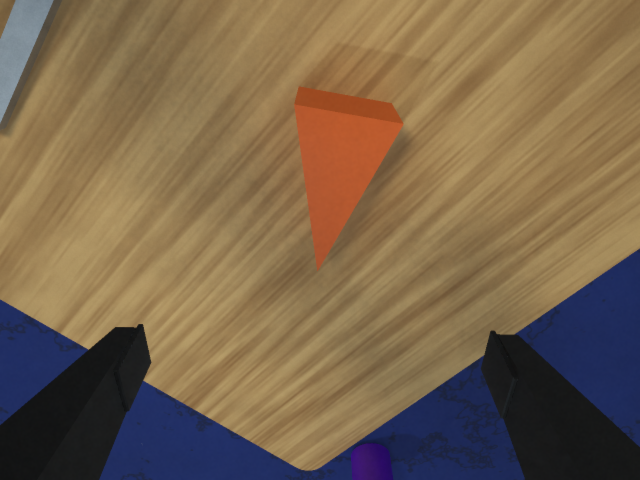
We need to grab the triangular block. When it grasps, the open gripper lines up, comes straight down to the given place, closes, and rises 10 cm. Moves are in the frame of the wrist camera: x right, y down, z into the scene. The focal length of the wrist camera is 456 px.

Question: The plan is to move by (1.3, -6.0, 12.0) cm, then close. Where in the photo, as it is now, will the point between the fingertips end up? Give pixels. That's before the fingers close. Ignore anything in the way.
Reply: (344, 172)

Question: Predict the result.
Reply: The fingers miss it, and close on air.
